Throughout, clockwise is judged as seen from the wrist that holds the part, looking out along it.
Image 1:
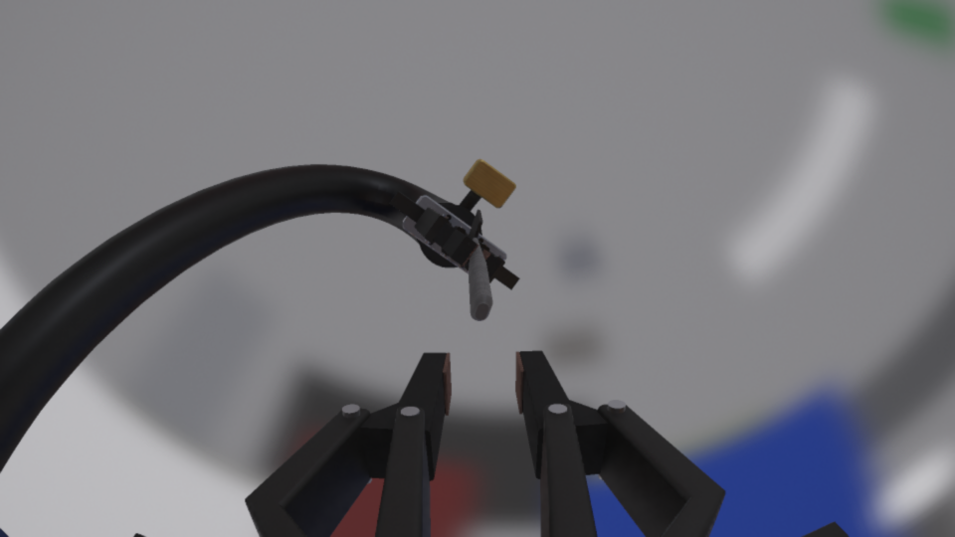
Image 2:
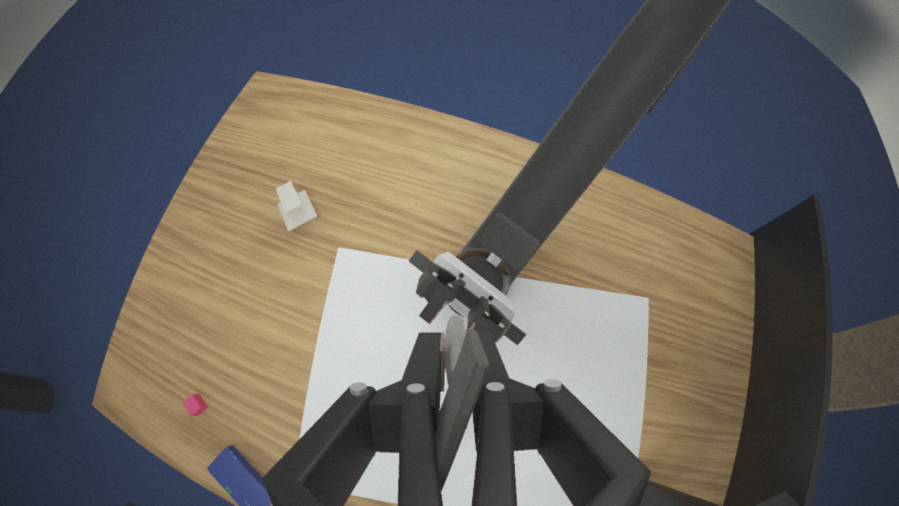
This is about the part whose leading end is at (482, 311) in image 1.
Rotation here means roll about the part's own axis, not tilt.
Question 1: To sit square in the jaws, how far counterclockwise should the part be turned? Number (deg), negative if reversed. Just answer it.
19
